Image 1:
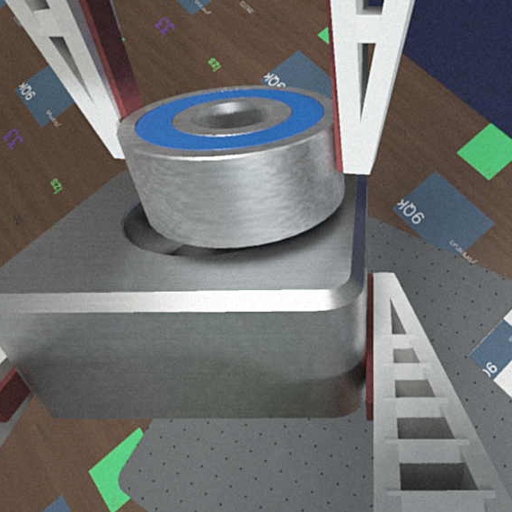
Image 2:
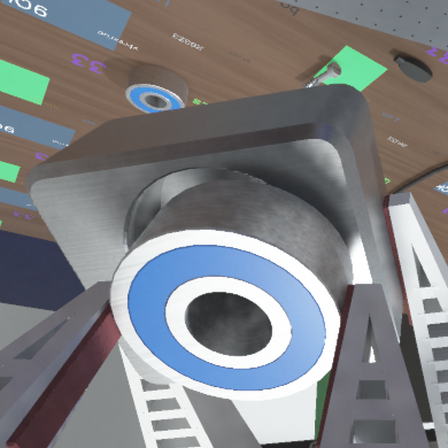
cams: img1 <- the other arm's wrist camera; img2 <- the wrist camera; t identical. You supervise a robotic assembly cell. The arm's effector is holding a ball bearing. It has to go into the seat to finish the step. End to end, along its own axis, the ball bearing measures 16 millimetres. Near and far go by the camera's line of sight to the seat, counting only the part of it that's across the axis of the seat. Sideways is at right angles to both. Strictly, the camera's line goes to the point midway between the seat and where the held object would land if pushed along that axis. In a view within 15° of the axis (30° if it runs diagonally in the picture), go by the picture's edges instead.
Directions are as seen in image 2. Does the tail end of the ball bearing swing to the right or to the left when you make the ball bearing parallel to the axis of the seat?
left
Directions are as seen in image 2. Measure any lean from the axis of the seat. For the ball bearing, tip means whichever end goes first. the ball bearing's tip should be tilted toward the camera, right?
no
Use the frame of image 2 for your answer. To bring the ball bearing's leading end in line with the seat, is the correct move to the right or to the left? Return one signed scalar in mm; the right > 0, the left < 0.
-4.7
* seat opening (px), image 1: x=225, y=204
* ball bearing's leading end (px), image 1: x=249, y=193
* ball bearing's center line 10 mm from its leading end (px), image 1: x=239, y=144
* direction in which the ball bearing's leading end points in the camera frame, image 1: [0.01, 0.79, 0.61]
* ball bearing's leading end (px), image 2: x=253, y=270
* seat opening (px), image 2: x=228, y=262
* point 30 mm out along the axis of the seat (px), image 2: x=163, y=370
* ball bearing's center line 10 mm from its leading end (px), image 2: x=238, y=304
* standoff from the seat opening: 2.8 mm
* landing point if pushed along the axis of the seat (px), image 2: x=257, y=262
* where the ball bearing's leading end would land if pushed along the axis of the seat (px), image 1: x=251, y=205
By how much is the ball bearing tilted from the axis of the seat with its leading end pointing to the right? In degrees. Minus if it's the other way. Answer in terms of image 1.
1
